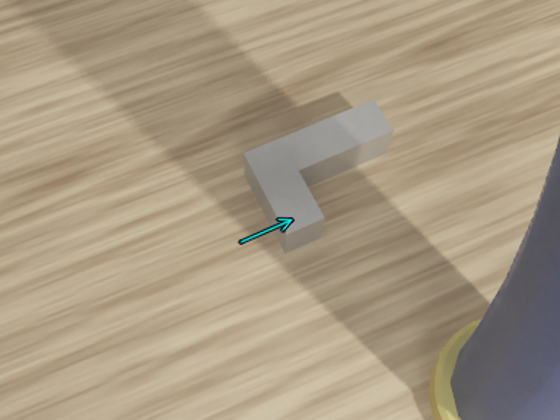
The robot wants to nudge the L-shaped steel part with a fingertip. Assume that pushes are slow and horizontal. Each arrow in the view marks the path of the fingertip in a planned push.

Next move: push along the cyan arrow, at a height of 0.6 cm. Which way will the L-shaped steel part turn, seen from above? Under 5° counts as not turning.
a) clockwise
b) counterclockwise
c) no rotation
b
